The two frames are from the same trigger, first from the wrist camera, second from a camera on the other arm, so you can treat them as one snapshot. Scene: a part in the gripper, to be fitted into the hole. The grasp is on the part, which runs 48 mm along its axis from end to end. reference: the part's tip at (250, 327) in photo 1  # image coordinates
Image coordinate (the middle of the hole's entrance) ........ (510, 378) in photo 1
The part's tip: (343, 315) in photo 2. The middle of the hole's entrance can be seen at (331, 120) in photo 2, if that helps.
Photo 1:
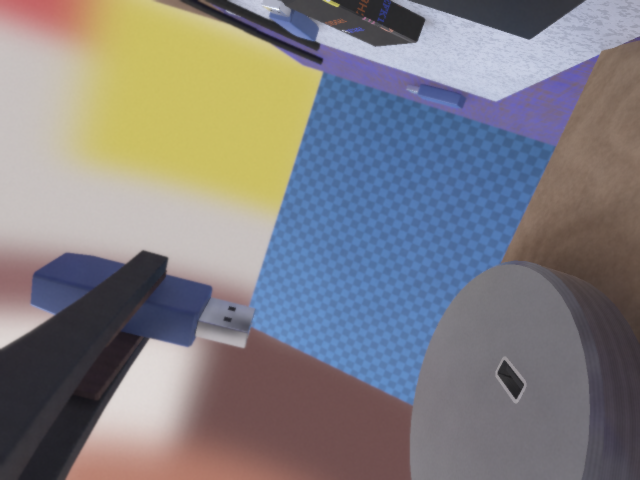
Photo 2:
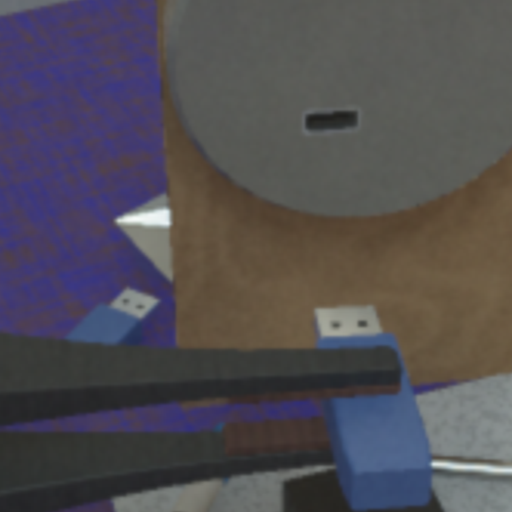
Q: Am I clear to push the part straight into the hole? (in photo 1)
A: No. Swing the part's tail end 2° toward the top of the picture, pivoting on its leading end. Roll it 3° anticlockwise, as seen from its tail end. Shift the part 0.62 cm toward the top of the picture and 0.75 cm further from the camera. Then slide it straight in.
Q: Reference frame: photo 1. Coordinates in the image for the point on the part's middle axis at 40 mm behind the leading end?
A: (86, 286)
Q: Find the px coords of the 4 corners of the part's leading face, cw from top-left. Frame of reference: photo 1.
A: (256, 308), (252, 322), (244, 348), (248, 332)
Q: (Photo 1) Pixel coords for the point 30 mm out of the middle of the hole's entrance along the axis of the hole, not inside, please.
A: (412, 349)
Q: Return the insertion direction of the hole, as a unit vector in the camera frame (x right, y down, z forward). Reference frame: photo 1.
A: [0.95, 0.30, 0.10]
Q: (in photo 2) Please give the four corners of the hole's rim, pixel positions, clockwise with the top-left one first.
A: (305, 113), (357, 109), (357, 127), (305, 131)
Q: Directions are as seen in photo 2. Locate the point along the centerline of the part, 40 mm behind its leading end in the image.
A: (382, 454)
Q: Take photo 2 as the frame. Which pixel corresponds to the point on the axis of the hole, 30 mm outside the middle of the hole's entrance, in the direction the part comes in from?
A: (352, 191)
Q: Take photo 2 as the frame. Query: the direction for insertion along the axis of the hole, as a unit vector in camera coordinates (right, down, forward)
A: [-0.16, -0.55, 0.82]
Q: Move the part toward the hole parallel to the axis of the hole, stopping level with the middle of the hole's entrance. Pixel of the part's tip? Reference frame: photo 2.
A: (292, 116)
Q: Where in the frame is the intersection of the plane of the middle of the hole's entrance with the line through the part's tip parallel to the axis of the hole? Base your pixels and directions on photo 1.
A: (522, 406)
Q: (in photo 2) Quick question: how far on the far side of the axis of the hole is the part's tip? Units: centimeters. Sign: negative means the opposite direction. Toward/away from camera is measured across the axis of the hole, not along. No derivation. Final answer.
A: -0.42
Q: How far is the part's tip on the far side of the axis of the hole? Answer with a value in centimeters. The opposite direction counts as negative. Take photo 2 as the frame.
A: -0.42
